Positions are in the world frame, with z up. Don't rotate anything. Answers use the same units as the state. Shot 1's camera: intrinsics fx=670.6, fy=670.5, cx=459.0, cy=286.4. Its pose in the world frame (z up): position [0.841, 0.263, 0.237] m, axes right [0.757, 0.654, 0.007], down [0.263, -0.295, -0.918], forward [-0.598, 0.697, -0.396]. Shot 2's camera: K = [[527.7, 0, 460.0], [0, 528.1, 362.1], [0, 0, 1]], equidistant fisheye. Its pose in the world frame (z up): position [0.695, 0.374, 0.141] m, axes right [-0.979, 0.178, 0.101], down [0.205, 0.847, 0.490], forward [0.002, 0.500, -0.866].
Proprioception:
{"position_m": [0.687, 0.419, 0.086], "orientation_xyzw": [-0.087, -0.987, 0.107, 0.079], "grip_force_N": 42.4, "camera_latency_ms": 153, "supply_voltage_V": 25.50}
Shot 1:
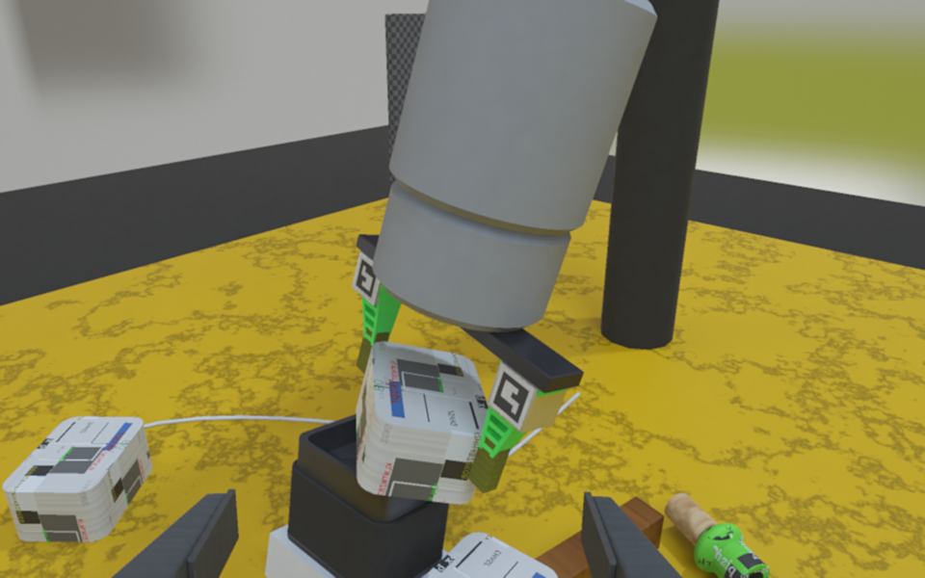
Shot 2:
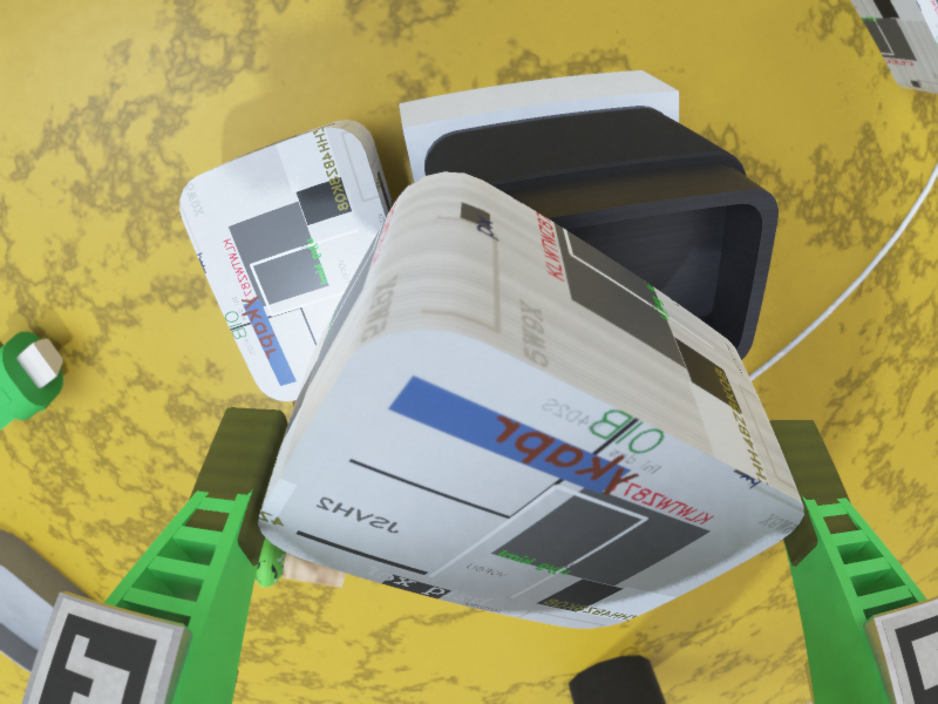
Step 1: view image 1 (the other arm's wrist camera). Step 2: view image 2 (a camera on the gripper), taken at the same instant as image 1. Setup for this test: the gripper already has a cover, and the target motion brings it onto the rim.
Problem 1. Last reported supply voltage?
25.50 V
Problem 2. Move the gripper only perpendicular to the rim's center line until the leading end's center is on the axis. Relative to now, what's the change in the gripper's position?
[-0.021, 0.001, 0.000]
